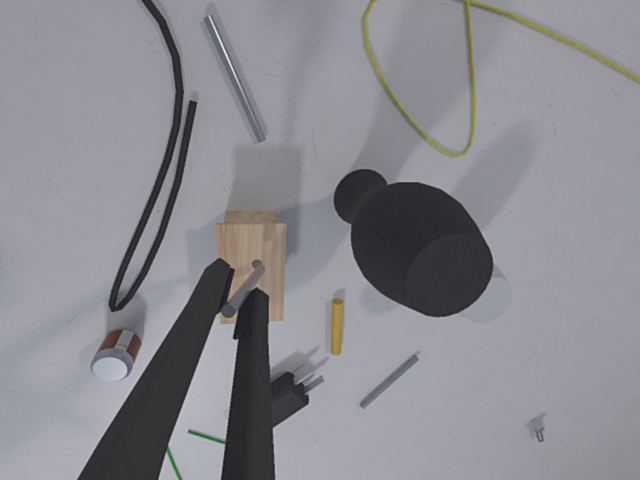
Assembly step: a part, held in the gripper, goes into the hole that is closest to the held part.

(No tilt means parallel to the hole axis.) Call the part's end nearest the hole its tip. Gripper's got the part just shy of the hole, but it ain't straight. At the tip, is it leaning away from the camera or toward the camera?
Away
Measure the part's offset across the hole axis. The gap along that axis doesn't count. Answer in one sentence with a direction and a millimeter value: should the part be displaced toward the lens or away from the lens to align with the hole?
It should be displaced 2.1 mm away from the lens.
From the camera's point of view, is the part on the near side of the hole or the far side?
The near side.
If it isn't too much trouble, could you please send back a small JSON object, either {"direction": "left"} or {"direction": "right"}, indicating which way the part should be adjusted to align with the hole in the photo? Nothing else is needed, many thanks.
{"direction": "left"}
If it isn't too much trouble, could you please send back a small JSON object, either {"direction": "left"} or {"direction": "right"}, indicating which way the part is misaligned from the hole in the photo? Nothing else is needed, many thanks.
{"direction": "right"}
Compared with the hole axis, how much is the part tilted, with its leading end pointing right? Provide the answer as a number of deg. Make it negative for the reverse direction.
12
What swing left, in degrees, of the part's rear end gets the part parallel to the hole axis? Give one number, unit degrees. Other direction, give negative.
-12
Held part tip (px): (260, 269)
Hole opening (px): (256, 264)
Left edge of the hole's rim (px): (251, 264)
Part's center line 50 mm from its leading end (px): (235, 301)
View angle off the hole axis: 26 degrees
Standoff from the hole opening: 10.4 mm
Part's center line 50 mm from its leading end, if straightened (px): (266, 330)
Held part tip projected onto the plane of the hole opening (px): (260, 260)
